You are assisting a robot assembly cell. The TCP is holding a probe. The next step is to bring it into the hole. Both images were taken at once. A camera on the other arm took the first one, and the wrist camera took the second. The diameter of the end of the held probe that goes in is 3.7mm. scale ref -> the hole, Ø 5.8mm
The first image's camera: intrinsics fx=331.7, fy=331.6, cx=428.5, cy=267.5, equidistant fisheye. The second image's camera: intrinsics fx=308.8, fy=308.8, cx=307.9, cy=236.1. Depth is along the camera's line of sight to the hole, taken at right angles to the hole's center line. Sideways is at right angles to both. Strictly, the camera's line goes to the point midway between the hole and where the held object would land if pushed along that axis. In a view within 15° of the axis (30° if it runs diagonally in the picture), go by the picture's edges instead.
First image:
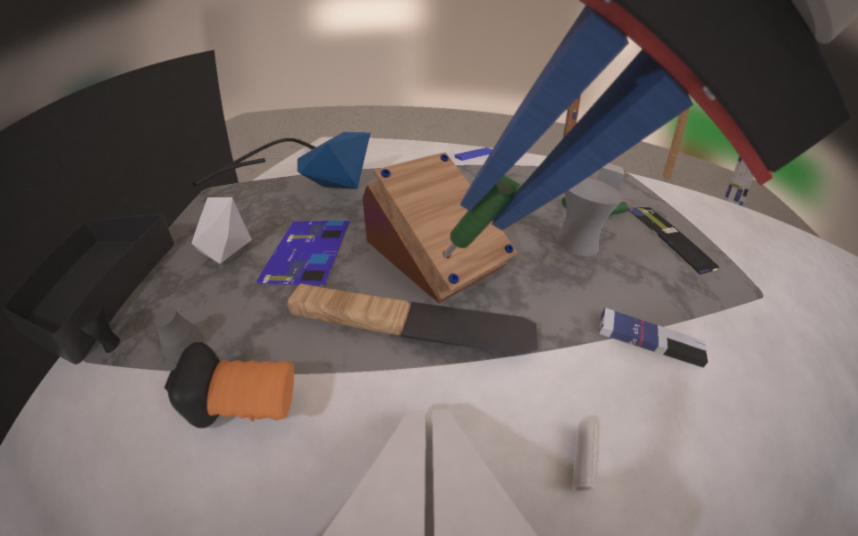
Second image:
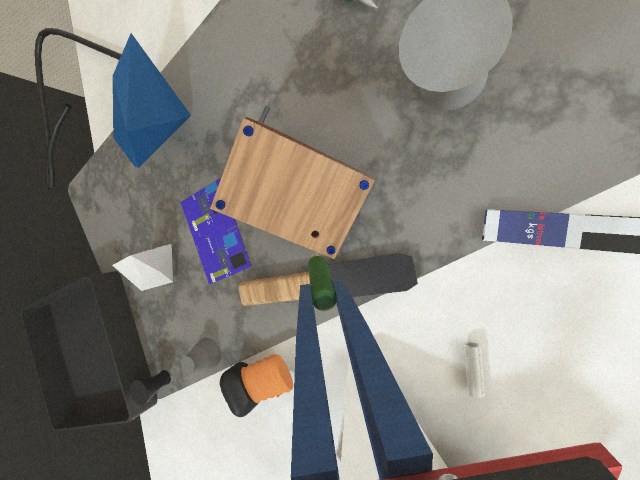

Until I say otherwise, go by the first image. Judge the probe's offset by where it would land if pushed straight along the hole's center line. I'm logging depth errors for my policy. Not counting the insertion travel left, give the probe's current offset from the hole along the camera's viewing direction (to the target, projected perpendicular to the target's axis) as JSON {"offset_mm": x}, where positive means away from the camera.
{"offset_mm": -9}

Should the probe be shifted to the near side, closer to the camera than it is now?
No

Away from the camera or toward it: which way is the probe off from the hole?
toward
